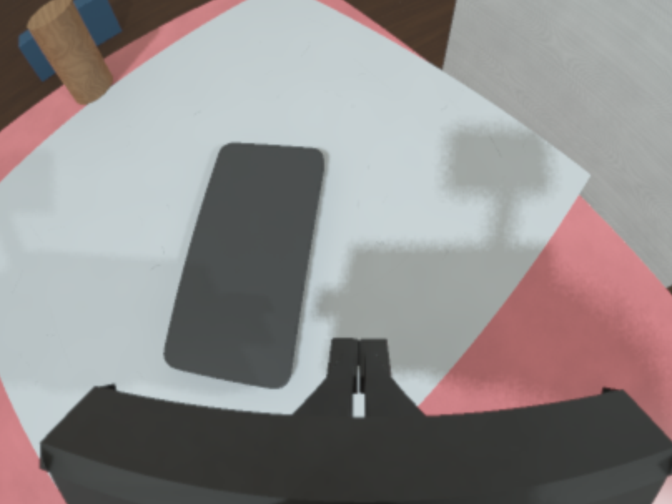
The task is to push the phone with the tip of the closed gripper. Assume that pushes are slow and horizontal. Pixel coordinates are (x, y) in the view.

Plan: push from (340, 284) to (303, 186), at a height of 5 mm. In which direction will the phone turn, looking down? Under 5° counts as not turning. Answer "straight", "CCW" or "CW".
CCW
